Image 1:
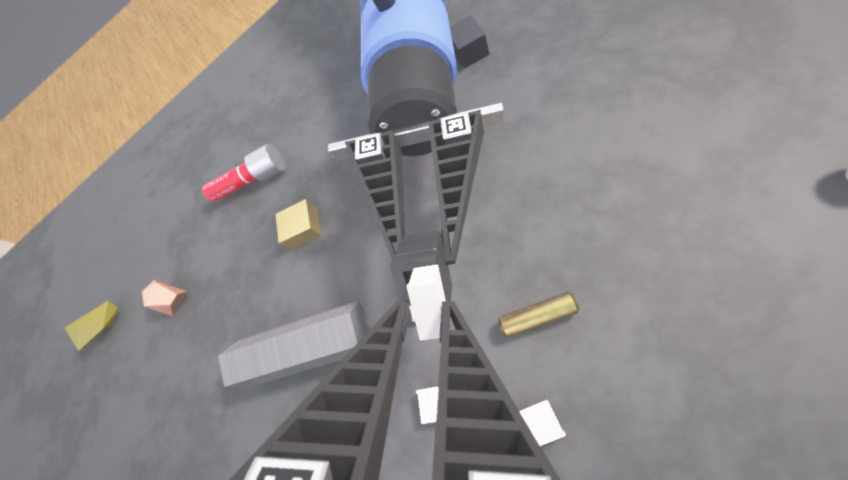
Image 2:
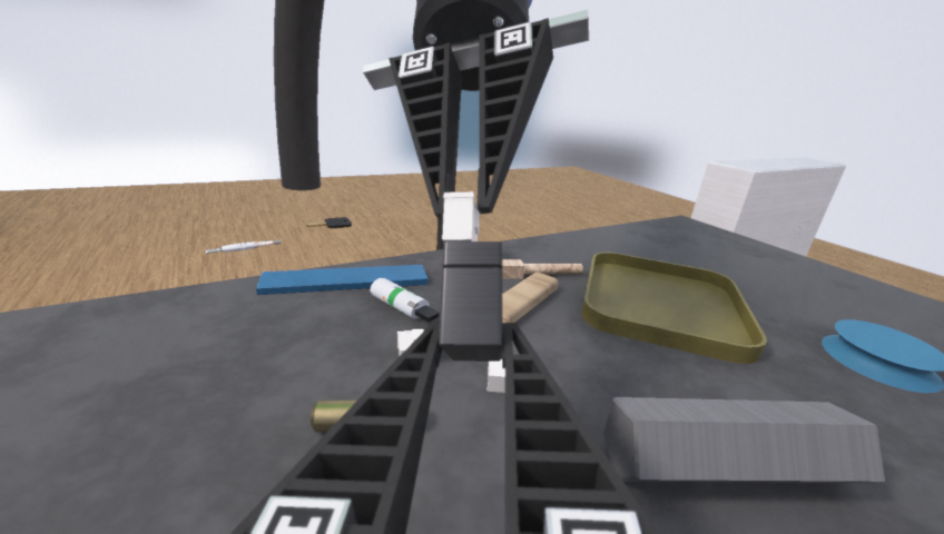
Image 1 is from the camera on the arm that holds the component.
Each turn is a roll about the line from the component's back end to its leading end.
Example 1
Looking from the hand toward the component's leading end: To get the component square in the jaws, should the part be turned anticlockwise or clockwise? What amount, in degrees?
Clockwise, 11°
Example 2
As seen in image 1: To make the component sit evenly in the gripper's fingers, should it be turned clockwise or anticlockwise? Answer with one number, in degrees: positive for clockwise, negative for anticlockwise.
11
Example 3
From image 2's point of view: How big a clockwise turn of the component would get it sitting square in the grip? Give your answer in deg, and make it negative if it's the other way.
-11
